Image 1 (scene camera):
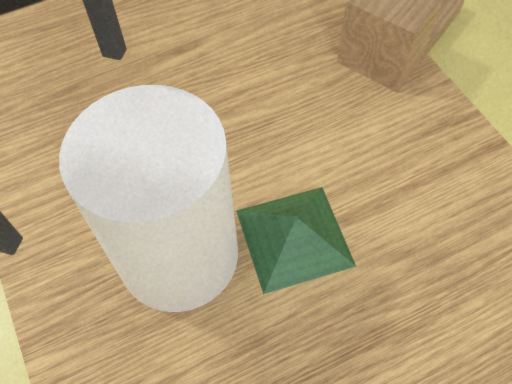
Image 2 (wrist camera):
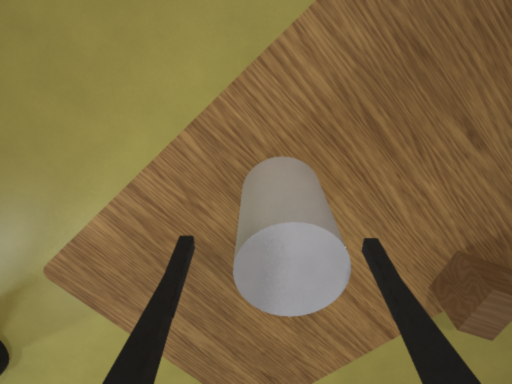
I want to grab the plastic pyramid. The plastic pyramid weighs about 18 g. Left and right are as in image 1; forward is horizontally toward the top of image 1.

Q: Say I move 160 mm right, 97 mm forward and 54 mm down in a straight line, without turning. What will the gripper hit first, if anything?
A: The plastic cylinder
